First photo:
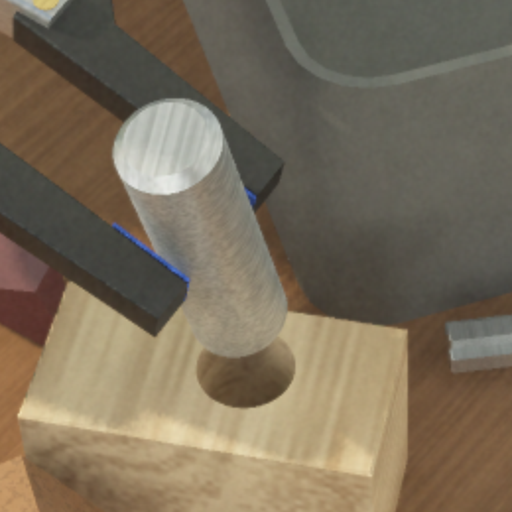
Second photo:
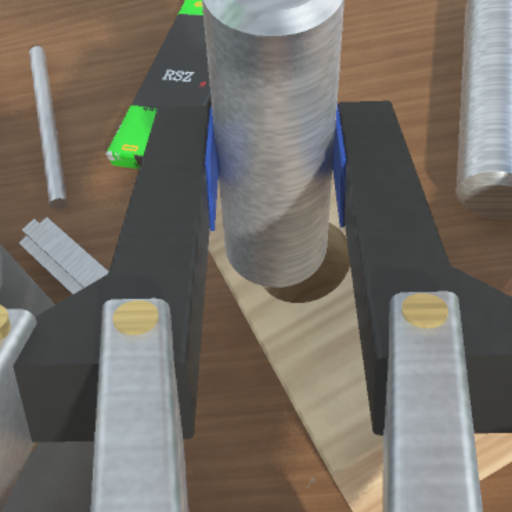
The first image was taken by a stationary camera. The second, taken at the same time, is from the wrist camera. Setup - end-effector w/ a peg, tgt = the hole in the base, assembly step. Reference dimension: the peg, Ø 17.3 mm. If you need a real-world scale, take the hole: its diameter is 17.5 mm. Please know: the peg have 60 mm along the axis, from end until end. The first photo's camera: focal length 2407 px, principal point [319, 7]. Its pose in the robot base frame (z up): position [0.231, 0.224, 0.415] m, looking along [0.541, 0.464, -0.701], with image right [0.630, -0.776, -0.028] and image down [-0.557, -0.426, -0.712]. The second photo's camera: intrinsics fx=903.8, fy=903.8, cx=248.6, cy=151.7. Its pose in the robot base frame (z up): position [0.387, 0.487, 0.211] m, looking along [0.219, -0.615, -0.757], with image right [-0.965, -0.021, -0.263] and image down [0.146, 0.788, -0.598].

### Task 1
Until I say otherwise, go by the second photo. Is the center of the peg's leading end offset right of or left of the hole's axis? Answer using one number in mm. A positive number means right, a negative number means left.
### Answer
-4

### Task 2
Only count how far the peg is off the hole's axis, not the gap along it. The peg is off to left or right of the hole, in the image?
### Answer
Left

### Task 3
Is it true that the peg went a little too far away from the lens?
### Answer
No

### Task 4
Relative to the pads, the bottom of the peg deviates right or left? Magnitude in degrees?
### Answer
1 degree left
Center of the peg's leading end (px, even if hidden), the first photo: [240, 317]
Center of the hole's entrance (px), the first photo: [245, 367]
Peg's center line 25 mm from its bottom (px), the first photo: [211, 248]
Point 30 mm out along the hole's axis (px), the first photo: [237, 258]
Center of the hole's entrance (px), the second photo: [303, 259]
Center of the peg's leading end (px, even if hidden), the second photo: [275, 249]
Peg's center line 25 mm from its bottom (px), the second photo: [274, 158]
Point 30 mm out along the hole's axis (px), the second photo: [260, 160]
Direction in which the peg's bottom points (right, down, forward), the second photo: [0.03, 0.62, 0.78]
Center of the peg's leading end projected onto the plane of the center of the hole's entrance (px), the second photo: [288, 275]
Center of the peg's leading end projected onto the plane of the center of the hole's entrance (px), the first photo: [243, 349]
